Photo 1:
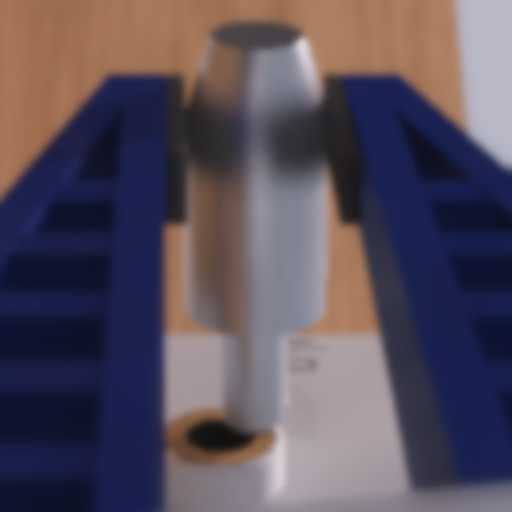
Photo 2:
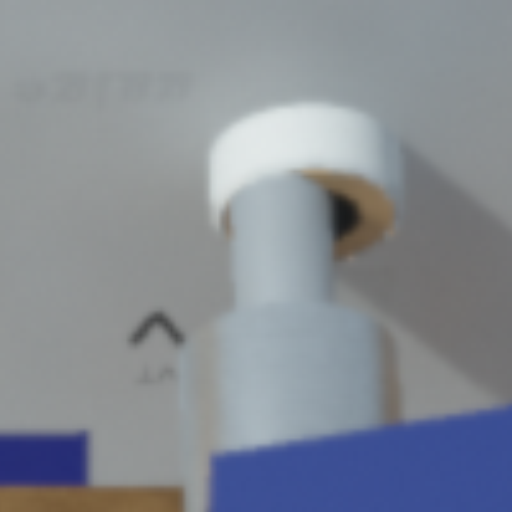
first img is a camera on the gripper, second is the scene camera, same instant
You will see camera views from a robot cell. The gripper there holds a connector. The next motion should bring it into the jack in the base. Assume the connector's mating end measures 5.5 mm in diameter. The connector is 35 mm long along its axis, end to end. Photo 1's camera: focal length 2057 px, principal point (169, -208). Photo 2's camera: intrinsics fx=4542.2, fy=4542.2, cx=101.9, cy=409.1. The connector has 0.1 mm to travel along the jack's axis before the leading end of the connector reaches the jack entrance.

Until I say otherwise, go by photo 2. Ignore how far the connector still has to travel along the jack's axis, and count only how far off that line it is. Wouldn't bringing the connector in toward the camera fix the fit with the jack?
No

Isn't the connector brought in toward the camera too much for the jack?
Yes
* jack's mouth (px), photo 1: (220, 436)
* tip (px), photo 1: (253, 424)
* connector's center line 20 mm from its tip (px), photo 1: (255, 206)
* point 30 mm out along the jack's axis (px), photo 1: (222, 103)
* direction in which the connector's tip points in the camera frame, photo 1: [0.00, 0.98, 0.20]
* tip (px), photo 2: (279, 191)
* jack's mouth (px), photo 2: (308, 217)
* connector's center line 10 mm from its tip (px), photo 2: (287, 344)
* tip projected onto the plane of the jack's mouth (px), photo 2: (279, 188)
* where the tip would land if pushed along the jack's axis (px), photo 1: (253, 425)
